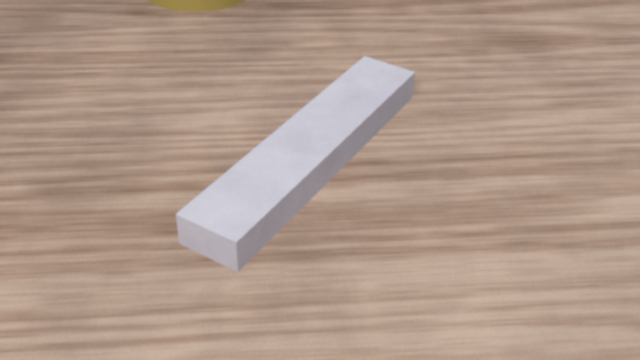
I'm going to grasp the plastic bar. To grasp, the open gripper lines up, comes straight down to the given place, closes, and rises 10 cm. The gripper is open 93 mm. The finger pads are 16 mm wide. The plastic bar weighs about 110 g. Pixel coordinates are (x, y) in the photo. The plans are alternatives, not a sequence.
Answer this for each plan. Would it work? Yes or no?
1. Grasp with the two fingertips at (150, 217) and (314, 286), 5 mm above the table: Yes
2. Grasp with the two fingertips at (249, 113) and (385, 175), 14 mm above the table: Yes
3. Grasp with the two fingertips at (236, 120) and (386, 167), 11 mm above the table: Yes
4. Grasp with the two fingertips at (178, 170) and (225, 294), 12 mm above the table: No
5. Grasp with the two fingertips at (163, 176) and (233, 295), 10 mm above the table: No
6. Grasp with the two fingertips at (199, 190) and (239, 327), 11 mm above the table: No
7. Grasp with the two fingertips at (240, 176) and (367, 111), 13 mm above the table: No
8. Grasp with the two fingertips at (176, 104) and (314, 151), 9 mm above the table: No
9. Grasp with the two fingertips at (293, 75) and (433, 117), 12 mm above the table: Yes
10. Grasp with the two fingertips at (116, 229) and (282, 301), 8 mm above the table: No
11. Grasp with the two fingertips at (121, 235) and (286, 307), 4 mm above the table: No
